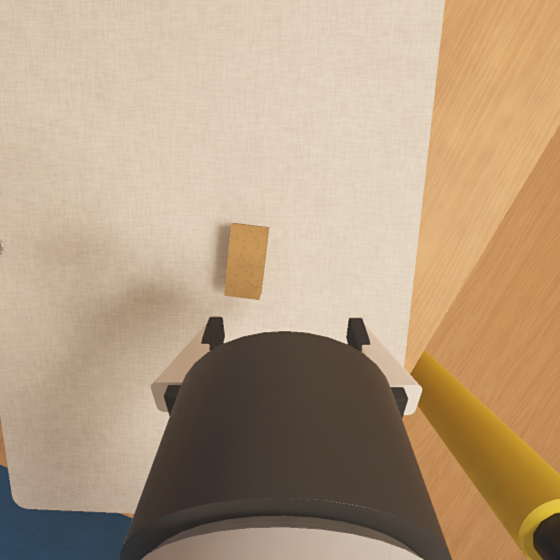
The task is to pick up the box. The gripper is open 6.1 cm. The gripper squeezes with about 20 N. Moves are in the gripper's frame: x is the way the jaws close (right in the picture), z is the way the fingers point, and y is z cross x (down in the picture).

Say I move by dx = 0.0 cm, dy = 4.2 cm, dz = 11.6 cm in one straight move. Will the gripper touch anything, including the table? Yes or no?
Yes
